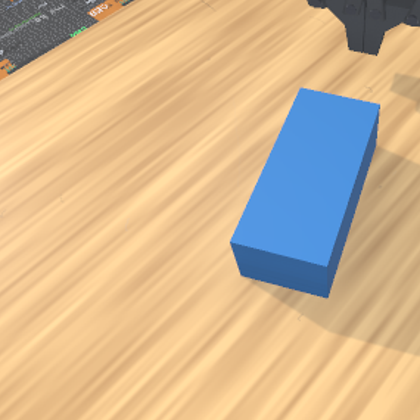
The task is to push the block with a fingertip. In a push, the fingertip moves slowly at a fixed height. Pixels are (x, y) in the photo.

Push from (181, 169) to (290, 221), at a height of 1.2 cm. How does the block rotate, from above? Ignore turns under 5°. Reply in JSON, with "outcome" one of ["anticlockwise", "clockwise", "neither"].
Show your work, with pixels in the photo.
In the photo, it goes mostly right.
The center of mass is at (313, 186).
The push's line passes below the center of mass.
Pushing right, below the center of mass, turns it counterclockwise.
Answer: {"outcome": "anticlockwise"}
